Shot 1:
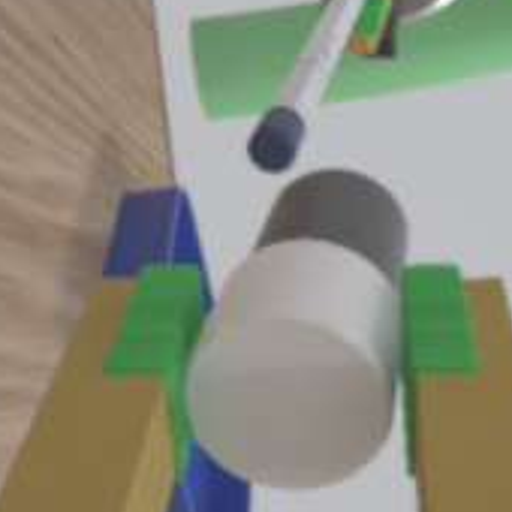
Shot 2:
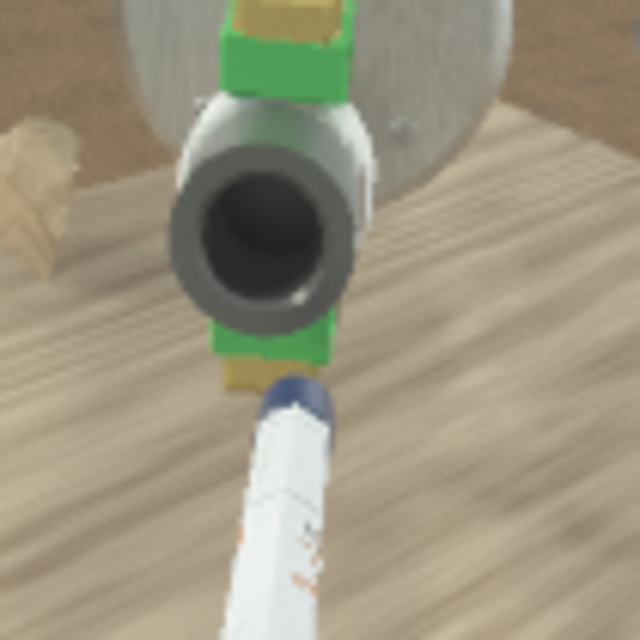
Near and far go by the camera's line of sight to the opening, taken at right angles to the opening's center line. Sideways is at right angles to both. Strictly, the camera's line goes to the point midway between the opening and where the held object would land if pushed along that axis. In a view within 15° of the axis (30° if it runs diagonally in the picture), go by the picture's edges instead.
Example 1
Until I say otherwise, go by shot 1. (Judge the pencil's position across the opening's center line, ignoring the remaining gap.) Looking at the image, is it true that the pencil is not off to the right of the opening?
Yes

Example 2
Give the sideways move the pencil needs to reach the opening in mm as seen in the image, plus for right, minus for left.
+15.0 mm
